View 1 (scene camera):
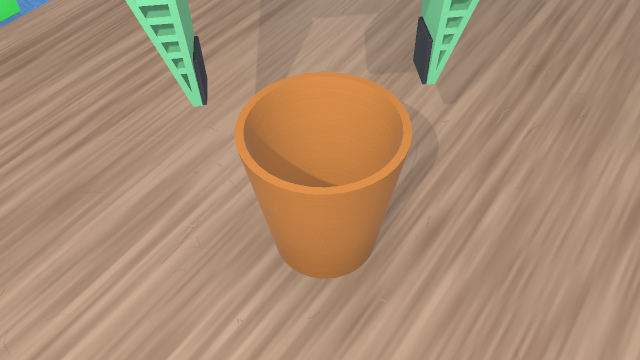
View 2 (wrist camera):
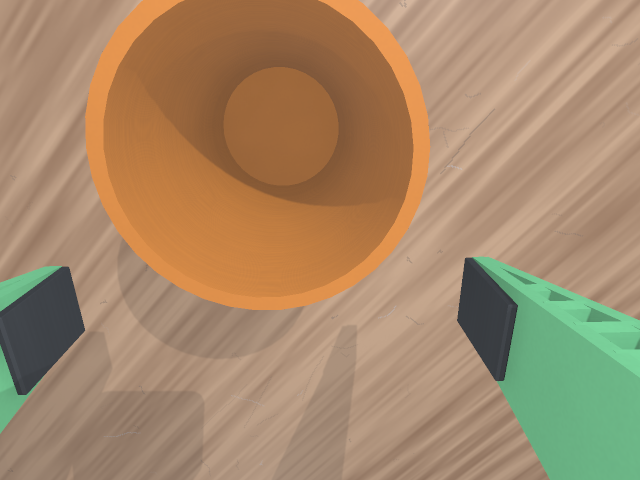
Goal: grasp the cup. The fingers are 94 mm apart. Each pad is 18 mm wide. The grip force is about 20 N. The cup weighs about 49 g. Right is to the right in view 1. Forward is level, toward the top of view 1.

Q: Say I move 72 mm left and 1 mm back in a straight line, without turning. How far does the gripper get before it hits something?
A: About 25 mm
